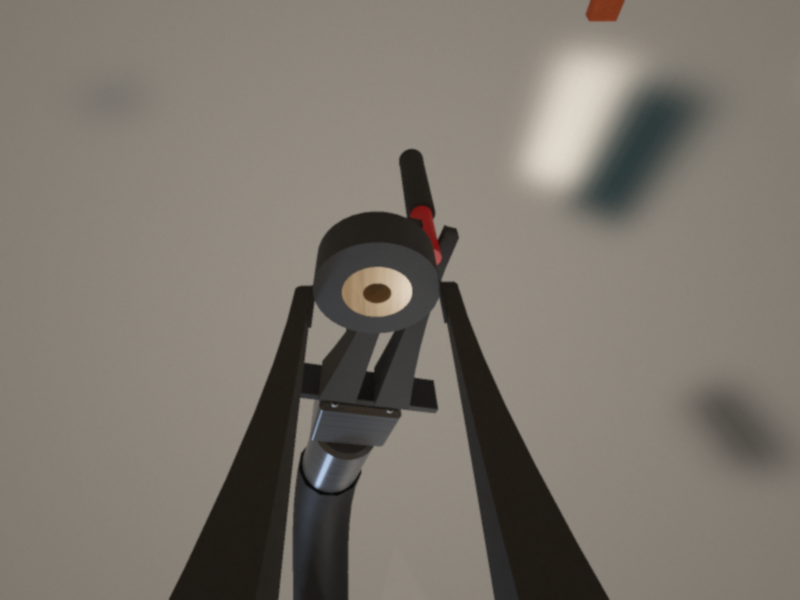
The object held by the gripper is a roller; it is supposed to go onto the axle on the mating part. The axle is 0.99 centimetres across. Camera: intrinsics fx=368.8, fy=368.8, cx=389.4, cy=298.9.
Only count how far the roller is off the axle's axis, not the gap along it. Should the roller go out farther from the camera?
Yes
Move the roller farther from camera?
Yes
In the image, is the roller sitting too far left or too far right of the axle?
Left
